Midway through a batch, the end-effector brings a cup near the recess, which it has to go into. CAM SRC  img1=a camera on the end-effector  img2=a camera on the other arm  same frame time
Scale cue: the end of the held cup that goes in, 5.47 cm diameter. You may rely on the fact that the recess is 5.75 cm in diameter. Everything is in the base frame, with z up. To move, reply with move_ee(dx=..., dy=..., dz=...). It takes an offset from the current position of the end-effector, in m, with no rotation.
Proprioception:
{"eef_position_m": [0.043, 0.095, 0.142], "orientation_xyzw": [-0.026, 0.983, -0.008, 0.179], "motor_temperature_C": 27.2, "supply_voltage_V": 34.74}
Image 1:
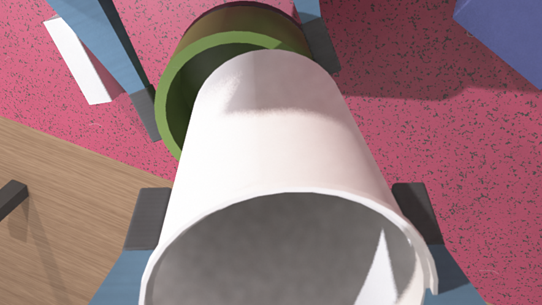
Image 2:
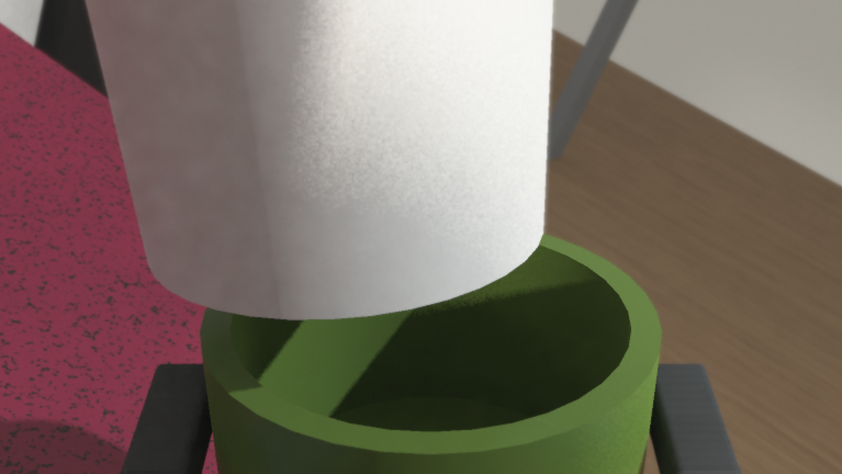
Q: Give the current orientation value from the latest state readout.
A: [-0.026, 0.983, -0.008, 0.179]
